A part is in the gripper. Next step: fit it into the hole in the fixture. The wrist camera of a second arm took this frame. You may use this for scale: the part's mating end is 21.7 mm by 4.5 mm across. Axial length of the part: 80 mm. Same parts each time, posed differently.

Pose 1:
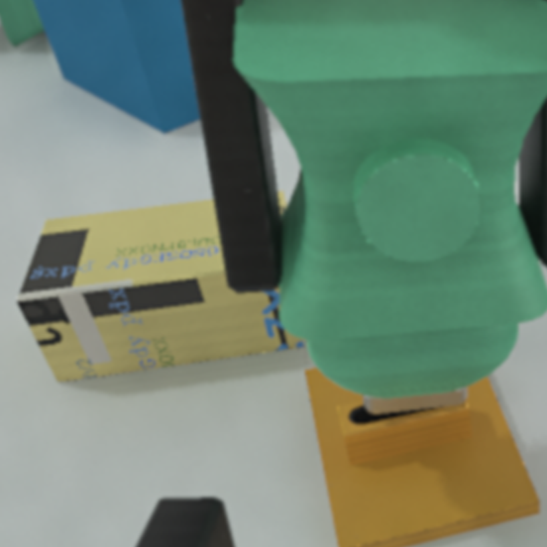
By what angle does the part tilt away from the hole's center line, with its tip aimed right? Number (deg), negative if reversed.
-4
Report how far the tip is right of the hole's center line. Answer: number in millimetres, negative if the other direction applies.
3
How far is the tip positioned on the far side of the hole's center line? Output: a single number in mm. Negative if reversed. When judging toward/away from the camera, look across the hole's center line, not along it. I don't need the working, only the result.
-4
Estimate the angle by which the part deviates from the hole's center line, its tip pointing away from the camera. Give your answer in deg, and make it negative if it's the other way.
3
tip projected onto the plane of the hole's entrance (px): (418, 415)

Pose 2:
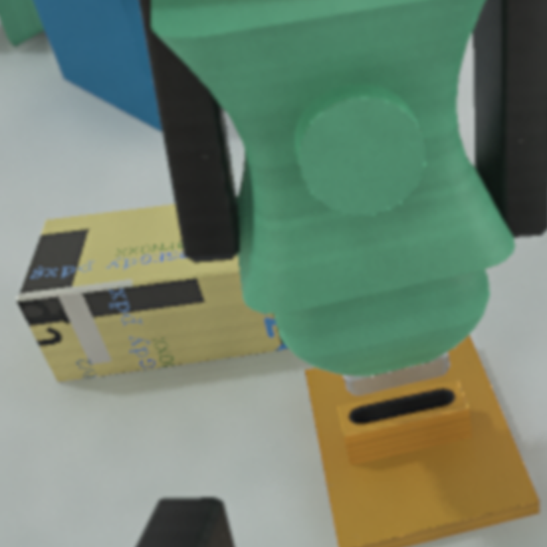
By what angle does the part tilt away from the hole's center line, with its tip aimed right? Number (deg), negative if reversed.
2
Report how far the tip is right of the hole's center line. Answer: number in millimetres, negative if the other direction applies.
0
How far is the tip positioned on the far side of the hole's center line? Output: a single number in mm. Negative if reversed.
-2
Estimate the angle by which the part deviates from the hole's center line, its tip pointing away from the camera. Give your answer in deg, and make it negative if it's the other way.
0
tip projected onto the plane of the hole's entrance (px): (404, 412)

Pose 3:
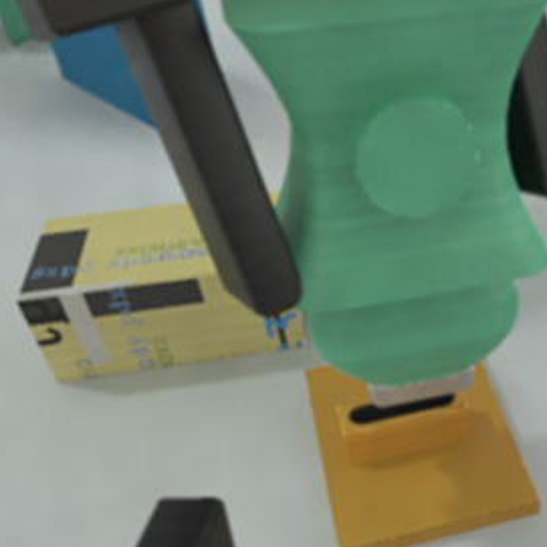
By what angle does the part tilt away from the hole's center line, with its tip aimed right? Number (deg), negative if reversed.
-1
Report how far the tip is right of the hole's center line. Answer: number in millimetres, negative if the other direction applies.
5
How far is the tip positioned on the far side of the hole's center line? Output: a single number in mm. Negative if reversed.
-4
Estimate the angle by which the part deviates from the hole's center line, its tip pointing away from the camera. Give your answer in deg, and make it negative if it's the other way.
-3
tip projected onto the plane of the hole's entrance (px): (425, 415)

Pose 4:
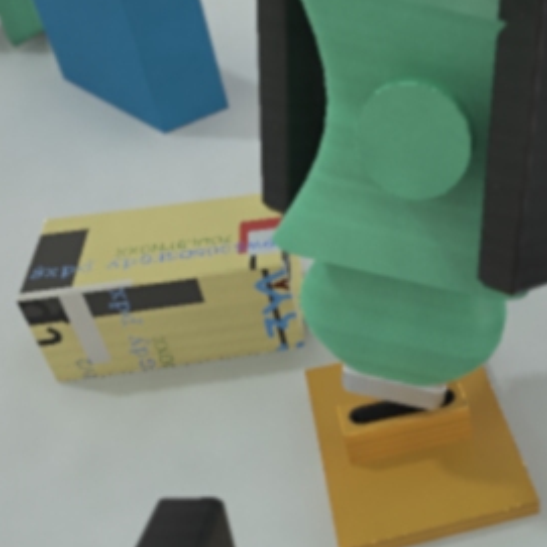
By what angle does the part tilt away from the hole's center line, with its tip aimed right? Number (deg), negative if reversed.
-15
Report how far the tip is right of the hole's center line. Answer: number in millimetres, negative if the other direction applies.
-2
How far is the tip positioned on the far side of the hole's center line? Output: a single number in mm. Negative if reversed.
-1
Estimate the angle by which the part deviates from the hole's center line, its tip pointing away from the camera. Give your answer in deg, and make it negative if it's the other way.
-8
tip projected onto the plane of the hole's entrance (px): (394, 409)

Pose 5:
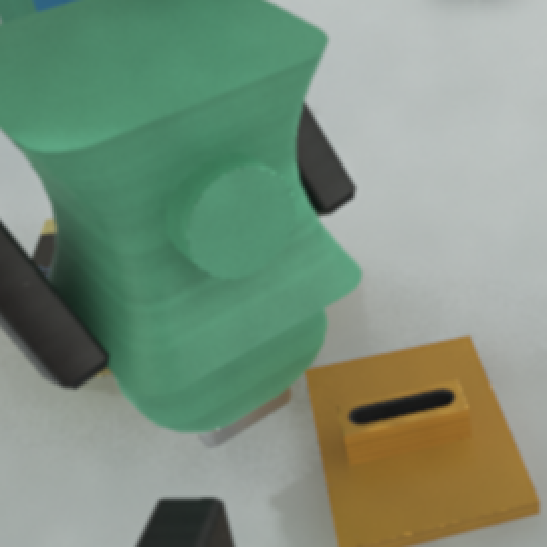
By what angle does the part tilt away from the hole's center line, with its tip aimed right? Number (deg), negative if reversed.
-1
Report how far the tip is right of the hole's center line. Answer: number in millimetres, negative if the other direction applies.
-32
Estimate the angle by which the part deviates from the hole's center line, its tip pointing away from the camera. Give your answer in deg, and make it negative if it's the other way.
5
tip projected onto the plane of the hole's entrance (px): (250, 426)

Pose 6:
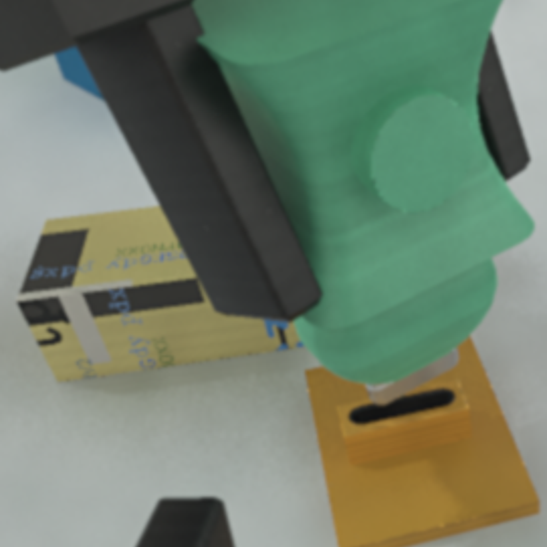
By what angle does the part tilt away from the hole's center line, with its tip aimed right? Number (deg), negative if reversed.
3
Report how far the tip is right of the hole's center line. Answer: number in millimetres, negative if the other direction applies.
4
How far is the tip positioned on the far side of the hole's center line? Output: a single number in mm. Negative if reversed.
1
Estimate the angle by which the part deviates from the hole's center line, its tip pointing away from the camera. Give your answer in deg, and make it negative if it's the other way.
0
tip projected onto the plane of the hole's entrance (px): (418, 399)

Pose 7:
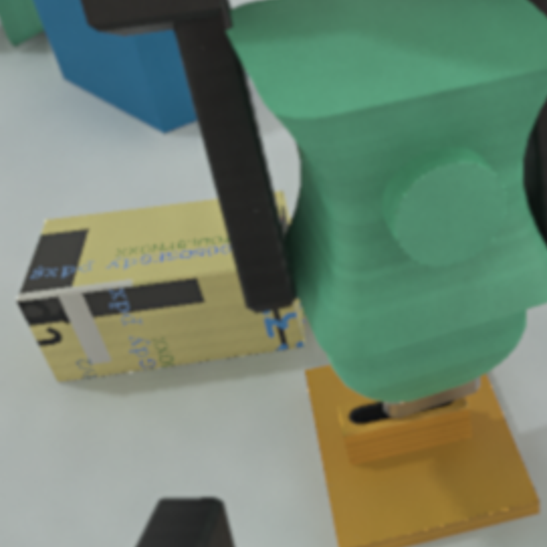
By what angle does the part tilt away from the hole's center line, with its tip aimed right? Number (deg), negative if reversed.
-1
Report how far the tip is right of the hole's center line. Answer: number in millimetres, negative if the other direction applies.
7
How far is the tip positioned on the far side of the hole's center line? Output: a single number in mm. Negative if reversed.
0
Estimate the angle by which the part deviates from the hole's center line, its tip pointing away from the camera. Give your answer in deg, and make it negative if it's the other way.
4
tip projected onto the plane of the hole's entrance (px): (433, 400)

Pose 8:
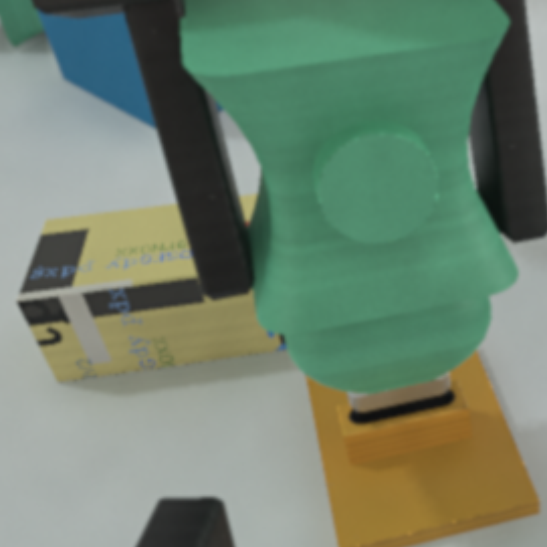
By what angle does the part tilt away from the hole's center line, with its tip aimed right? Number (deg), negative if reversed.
0
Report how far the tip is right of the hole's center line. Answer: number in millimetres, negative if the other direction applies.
0
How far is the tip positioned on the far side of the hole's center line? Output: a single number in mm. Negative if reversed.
0
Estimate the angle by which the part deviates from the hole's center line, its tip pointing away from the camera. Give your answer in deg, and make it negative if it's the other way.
0
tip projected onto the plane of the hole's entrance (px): (402, 406)
